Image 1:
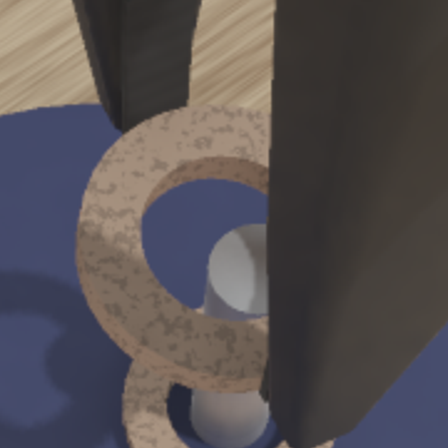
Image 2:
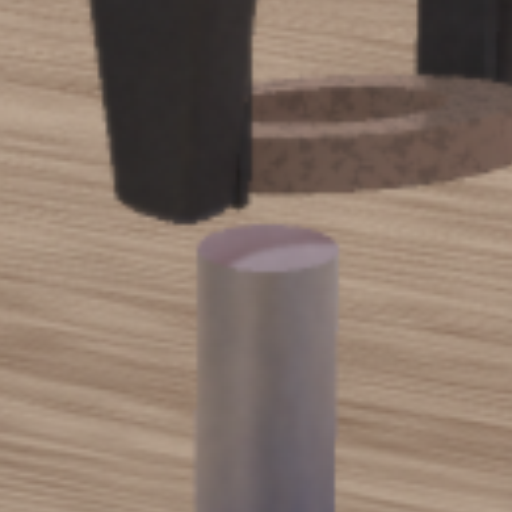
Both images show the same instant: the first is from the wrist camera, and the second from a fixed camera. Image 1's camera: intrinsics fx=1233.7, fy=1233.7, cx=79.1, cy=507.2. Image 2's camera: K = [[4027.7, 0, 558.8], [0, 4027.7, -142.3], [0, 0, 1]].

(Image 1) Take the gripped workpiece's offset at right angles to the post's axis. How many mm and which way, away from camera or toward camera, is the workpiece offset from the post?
4.2 mm toward the camera.
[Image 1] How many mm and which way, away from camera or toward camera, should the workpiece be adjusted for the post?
4.2 mm away from the camera.
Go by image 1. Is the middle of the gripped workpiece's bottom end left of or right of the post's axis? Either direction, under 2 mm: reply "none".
left
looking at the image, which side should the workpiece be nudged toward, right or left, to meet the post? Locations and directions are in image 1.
right
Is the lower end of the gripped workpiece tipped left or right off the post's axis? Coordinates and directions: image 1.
left
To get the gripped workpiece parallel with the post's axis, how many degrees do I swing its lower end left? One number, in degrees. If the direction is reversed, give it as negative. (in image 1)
-9
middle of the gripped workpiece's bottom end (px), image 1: (220, 256)
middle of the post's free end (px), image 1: (258, 268)
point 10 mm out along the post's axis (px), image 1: (267, 225)
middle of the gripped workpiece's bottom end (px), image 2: (333, 159)
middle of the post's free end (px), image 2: (268, 247)
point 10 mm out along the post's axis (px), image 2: (270, 135)
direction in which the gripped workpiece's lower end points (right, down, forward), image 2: [0.04, 0.99, 0.10]
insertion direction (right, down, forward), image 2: [-0.03, 0.97, 0.24]
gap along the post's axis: 8.9 mm
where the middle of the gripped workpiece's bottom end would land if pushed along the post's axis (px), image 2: (331, 260)
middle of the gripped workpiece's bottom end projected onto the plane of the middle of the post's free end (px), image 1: (215, 293)
